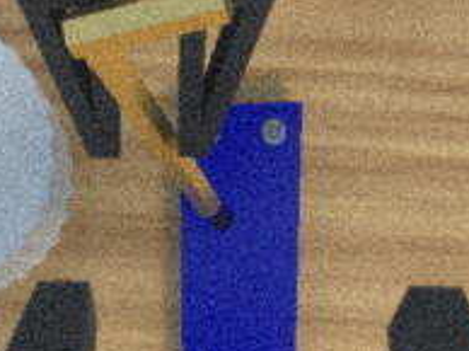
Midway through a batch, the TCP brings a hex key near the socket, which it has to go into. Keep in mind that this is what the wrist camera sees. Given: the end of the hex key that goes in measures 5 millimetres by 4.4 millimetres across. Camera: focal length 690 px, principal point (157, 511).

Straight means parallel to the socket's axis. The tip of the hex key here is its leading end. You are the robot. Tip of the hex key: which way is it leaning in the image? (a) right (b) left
a

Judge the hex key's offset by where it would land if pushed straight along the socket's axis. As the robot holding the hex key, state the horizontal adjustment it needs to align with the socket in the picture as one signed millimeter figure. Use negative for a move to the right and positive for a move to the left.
-2.6 mm

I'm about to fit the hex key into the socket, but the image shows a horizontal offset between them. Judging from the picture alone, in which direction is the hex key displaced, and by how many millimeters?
Left, 2.6 mm.

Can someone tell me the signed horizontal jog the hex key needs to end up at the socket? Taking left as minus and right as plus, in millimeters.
+2.6 mm

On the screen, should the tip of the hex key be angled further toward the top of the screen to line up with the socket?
Yes
